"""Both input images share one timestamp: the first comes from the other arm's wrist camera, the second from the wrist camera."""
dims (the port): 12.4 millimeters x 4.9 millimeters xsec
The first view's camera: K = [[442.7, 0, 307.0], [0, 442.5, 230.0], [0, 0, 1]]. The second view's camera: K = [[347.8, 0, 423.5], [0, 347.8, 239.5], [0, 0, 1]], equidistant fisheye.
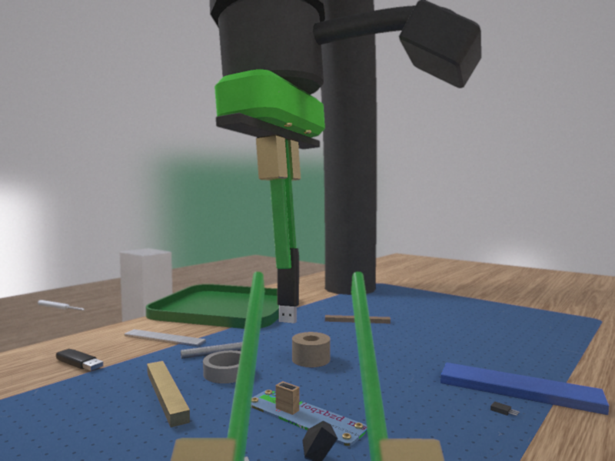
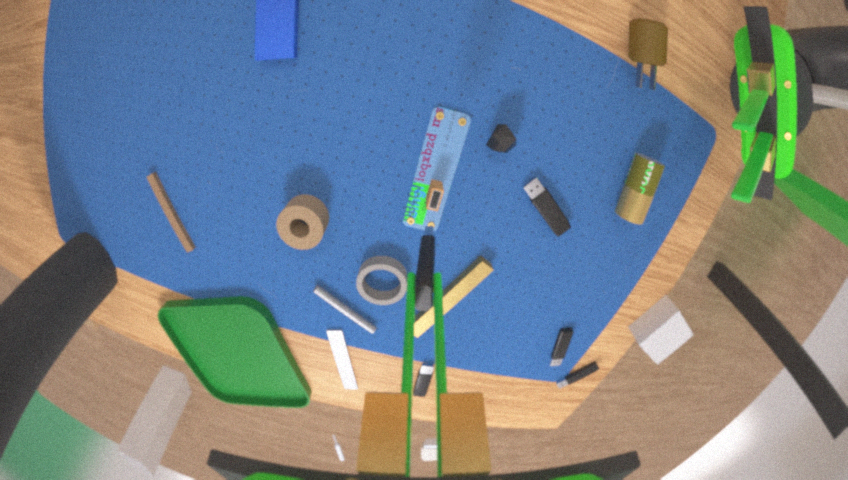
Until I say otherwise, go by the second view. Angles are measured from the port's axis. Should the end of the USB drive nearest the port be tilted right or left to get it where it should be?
left

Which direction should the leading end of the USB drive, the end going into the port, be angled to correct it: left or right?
left

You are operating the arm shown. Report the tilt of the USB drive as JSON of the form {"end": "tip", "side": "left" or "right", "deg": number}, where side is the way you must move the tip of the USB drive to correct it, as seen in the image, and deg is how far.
{"end": "tip", "side": "left", "deg": 5}

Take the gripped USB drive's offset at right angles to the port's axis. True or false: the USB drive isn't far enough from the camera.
False

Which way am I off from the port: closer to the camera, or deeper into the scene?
Deeper into the scene.

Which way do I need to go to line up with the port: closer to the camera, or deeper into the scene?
Closer to the camera.

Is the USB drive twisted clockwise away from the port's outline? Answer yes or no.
No

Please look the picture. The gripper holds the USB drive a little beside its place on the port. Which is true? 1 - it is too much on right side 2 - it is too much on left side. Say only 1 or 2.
2

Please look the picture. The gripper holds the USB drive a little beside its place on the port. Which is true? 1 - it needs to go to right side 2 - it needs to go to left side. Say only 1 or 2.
1
